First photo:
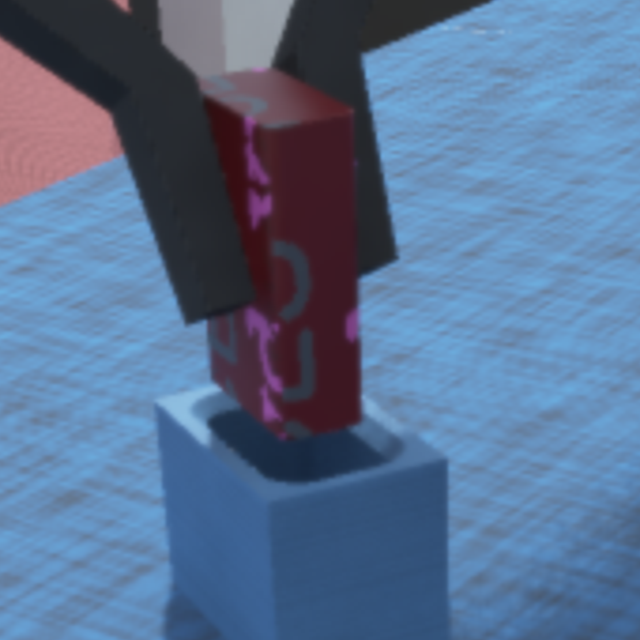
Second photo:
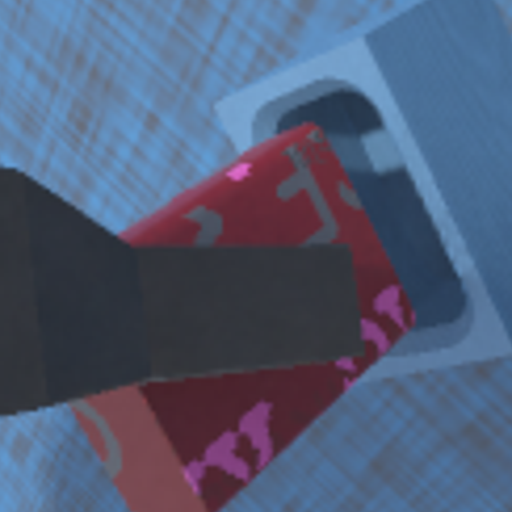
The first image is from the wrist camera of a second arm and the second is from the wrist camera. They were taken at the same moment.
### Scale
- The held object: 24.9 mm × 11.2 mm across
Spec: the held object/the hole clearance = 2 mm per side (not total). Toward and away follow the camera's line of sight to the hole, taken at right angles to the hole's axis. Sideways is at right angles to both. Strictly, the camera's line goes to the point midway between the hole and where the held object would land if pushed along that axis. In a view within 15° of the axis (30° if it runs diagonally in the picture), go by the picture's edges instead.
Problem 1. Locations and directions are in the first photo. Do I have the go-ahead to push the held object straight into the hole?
Yes. It's lined up and straight, so guide it straight in.
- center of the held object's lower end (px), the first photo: x=284, y=399
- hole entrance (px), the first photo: x=294, y=427
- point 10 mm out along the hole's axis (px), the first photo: x=290, y=349
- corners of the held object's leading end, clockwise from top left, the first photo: x=206, y=377, x=285, y=359, x=368, y=423, x=284, y=443
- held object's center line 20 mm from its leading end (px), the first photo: x=275, y=237
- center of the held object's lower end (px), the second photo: x=334, y=235
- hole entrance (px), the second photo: x=360, y=224
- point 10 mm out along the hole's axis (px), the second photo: x=308, y=265
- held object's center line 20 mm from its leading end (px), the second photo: x=220, y=325
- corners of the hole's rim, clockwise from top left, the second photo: x=254, y=126, x=351, y=86, x=469, y=326, x=367, y=347
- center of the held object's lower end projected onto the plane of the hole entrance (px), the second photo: x=351, y=221
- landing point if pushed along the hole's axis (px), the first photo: x=286, y=427
